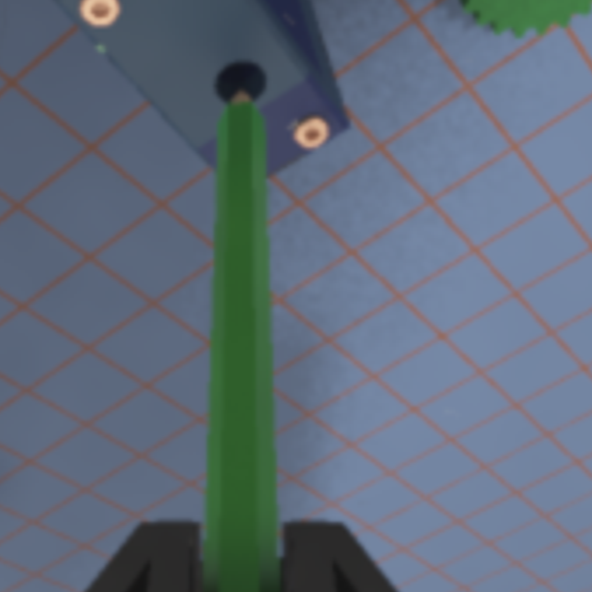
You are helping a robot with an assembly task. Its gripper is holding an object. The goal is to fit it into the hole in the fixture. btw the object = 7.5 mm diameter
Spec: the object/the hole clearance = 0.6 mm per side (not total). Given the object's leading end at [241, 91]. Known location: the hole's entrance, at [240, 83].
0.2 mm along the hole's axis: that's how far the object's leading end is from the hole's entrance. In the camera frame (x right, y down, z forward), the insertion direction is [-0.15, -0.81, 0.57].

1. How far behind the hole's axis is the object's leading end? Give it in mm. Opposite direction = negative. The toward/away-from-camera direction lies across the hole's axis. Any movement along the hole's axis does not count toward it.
+1.4

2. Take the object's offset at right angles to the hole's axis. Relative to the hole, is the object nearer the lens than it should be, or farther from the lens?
Farther

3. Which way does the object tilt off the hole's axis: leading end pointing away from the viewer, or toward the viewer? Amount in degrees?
Away, 14°

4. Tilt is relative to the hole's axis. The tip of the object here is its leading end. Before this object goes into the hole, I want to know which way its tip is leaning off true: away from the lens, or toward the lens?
Away from the lens

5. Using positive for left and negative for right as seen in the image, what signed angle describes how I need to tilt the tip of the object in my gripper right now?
6°

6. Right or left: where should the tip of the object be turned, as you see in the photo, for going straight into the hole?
left
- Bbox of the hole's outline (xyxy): [214, 60, 267, 105]
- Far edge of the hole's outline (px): [245, 104]
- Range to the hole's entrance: 20.1 cm
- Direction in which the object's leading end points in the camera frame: [0.00, -0.68, 0.74]
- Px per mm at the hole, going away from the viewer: 5.0
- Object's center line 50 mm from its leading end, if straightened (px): [294, 312]
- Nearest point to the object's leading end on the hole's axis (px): [241, 84]
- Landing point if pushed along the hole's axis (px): [241, 90]
